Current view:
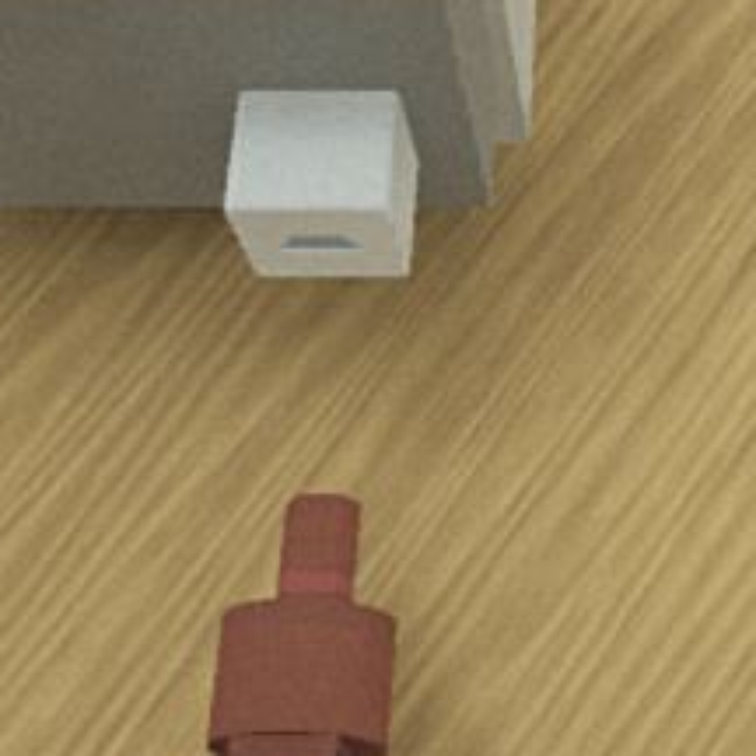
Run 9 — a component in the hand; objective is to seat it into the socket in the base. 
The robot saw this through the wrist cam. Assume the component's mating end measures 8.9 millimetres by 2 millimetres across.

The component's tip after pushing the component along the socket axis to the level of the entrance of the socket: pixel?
(341, 298)
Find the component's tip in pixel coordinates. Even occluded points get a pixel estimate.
(321, 498)
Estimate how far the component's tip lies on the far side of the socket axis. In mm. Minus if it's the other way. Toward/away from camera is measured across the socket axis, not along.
8.9
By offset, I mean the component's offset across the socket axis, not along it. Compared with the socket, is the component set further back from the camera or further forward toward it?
Further back
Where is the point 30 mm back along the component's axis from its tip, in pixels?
(298, 740)
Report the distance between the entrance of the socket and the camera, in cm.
17.3 cm
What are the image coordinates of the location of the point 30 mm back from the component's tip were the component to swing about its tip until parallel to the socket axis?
(298, 740)
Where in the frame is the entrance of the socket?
(319, 244)
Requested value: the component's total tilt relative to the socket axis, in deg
0.0°
